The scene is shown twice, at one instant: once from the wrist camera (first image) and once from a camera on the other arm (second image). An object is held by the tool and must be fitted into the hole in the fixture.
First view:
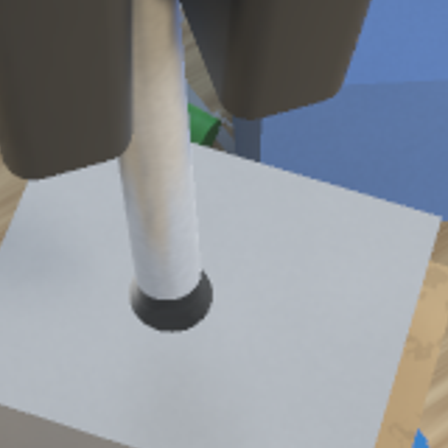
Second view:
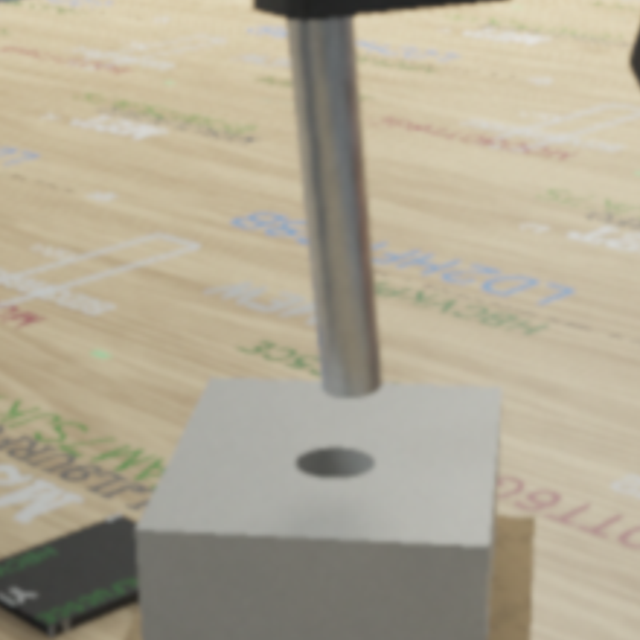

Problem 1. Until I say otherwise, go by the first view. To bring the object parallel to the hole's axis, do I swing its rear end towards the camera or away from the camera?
Towards
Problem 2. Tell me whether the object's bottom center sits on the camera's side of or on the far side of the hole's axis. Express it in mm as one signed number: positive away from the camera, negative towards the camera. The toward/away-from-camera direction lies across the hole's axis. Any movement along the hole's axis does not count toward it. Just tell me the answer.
-1.5
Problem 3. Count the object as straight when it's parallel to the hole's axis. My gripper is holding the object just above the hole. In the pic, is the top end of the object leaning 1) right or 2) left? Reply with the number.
2
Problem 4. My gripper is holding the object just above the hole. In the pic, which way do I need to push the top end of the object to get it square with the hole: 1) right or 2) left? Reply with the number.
1
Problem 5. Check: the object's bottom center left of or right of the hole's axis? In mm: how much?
Left, 0.3 mm
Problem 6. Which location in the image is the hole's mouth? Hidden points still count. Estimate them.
(170, 294)
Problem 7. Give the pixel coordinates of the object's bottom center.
(167, 271)
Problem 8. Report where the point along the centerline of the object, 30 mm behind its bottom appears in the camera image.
(139, 26)
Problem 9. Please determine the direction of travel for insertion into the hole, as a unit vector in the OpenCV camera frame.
[-0.01, 0.44, 0.90]
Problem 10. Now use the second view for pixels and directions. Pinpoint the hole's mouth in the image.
(335, 462)
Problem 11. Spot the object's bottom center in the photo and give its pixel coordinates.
(352, 384)
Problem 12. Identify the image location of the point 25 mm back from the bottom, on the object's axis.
(327, 100)
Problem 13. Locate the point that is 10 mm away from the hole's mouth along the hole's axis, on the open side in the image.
(334, 355)
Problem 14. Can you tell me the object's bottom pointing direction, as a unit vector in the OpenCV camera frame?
[0.12, 0.83, 0.54]
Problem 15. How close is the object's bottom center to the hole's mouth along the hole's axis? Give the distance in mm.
7.4 mm
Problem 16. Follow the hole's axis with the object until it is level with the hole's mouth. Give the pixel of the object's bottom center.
(352, 463)
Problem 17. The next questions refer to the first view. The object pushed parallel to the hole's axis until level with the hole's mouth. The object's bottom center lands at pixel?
(165, 309)
